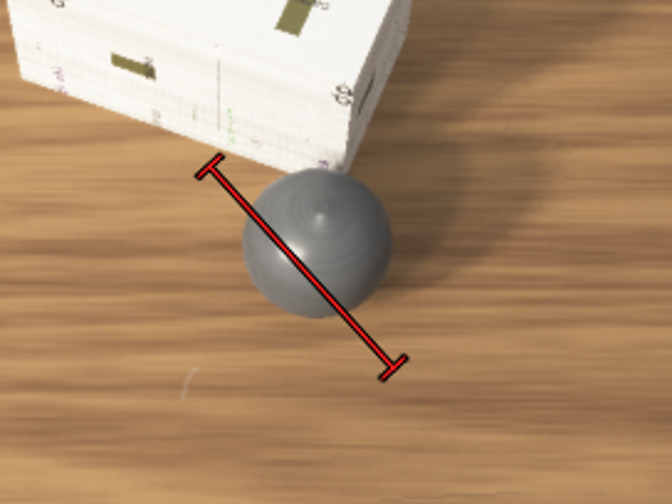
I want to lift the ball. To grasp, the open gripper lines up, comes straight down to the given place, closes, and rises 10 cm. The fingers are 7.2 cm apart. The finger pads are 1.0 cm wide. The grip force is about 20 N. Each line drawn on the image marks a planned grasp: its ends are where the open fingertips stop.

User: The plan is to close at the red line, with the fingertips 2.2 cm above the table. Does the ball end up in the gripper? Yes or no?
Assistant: Yes
